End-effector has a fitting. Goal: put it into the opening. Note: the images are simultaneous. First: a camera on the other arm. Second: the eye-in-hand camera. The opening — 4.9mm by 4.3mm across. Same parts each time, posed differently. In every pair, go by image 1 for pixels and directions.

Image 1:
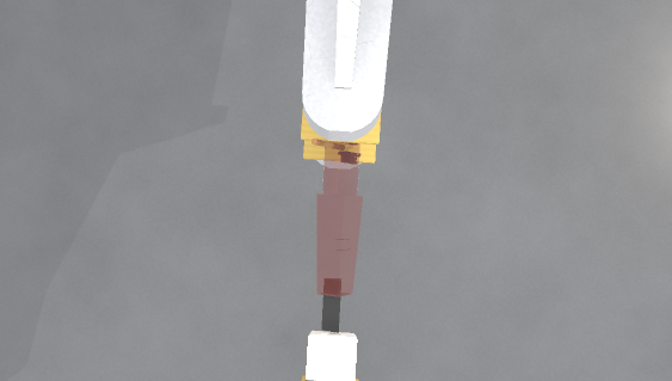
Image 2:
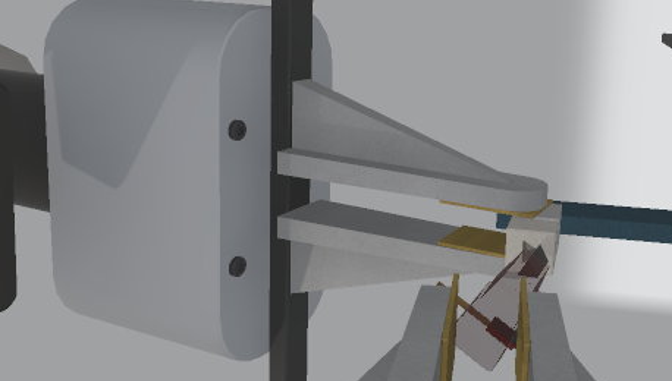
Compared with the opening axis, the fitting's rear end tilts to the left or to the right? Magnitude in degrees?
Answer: 0°
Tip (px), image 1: [332, 330]

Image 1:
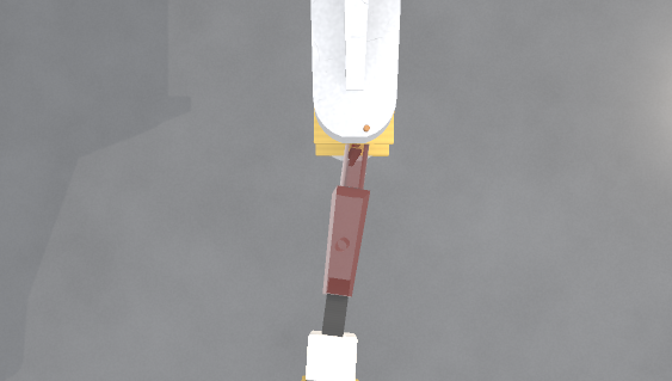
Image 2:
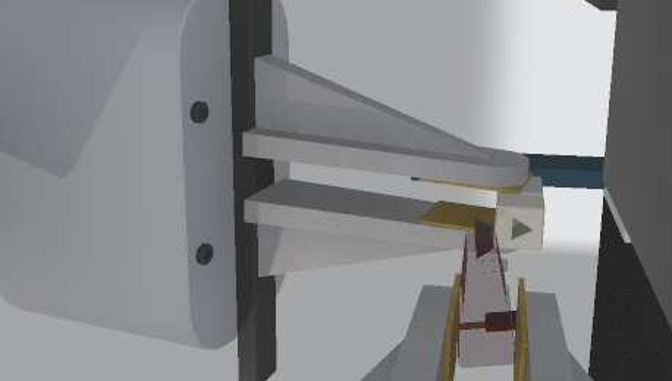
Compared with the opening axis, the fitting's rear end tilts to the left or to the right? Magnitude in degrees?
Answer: Right, 4°
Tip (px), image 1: [331, 335]

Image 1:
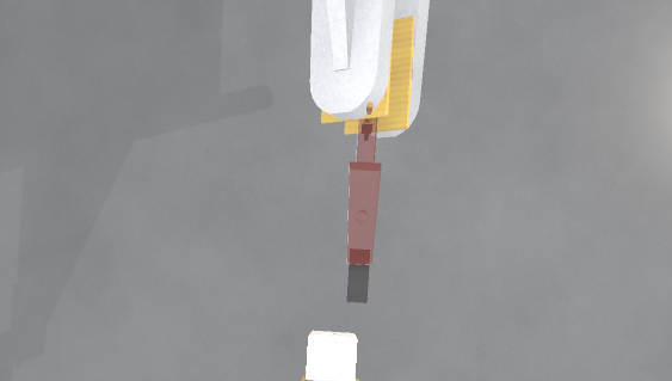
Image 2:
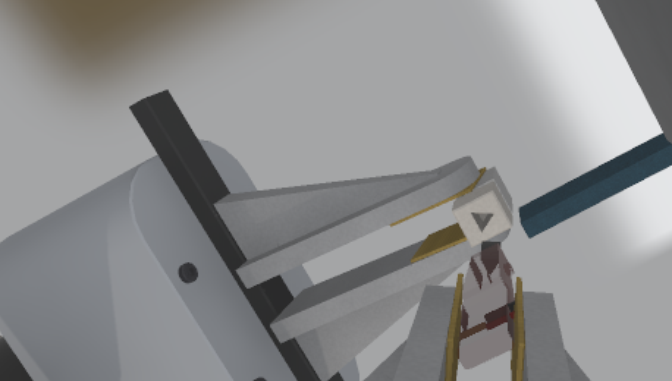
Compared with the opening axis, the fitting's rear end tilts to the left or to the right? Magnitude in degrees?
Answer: 0°
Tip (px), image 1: [356, 302]
